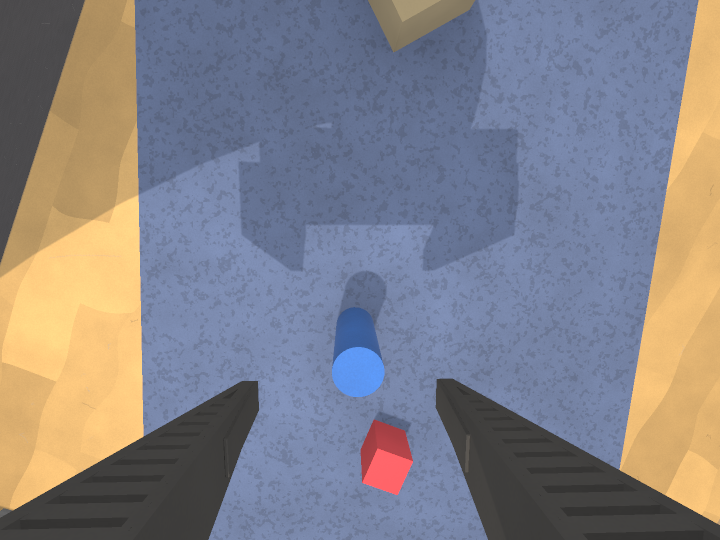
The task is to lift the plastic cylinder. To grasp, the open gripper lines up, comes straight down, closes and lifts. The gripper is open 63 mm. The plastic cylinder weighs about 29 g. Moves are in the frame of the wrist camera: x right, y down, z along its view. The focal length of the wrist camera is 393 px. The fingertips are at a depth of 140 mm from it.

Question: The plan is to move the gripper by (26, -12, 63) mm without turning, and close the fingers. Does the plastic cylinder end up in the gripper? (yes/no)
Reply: no

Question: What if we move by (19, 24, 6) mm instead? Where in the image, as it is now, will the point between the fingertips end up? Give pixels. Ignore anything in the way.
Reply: (399, 454)

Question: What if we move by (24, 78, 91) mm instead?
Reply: (393, 478)

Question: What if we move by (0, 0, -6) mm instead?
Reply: (347, 400)

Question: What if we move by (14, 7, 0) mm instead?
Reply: (386, 413)
